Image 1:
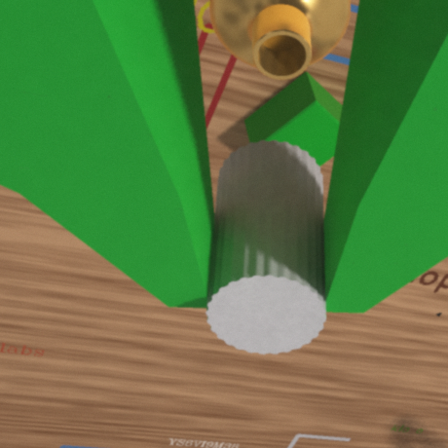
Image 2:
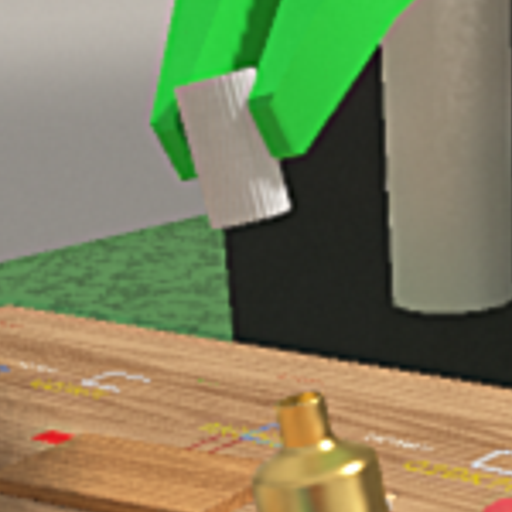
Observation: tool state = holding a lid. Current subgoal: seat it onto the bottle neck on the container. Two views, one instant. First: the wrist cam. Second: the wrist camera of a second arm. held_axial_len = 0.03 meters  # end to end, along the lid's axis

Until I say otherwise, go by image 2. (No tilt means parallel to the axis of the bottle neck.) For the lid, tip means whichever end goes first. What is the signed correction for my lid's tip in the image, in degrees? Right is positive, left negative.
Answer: -2°
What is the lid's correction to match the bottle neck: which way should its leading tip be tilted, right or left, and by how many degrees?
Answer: Left, 2 degrees
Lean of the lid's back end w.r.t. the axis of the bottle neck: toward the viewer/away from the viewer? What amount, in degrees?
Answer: away, 1 degree
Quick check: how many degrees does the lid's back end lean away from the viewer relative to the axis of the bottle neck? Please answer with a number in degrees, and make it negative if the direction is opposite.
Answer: 1
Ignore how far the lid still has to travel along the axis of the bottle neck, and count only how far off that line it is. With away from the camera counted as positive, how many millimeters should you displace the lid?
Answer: -3.6 mm
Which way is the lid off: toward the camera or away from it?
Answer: Away from the camera, 3.6 mm.
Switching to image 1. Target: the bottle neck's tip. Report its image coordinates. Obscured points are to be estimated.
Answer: (282, 55)
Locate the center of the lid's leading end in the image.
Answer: (270, 181)
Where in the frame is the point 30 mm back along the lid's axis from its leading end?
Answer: (266, 316)
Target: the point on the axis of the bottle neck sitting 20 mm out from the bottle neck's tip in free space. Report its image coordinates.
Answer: (284, 117)
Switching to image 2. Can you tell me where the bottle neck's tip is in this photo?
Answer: (298, 399)
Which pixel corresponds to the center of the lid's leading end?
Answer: (250, 218)
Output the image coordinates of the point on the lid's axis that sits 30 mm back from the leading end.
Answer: (214, 78)
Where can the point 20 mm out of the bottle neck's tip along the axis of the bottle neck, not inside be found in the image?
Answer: (279, 312)
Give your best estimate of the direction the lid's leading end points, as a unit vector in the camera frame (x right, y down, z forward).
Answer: [0.24, 0.93, 0.28]
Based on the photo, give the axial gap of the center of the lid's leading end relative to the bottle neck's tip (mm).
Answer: 40.8 mm
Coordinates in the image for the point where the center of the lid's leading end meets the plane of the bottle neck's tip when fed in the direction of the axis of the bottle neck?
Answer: (291, 397)
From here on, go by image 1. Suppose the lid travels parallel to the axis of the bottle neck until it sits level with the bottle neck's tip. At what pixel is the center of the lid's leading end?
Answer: (267, 44)
